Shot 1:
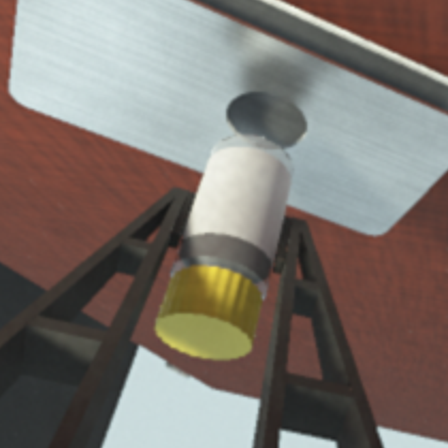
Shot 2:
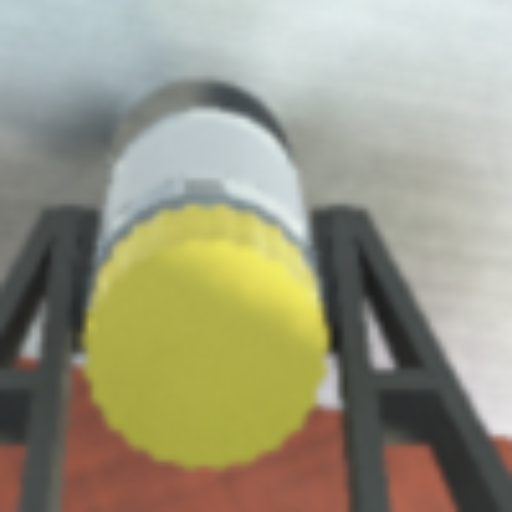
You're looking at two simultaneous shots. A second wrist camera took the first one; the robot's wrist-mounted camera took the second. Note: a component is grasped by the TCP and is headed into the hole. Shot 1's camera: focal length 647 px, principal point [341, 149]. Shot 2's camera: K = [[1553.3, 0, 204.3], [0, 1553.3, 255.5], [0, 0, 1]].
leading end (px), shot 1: [254, 158]
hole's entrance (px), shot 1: [266, 121]
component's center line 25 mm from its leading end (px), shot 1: [233, 231]
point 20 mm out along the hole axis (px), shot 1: [252, 173]
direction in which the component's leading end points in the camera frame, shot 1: [0.12, -0.73, 0.67]
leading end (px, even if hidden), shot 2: [204, 199]
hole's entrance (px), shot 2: [199, 169]
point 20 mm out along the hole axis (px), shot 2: [199, 210]
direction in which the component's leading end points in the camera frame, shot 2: [0.00, -0.30, 0.95]
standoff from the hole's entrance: 14.8 mm
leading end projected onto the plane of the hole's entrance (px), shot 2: [204, 169]
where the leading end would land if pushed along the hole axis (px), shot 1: [264, 121]
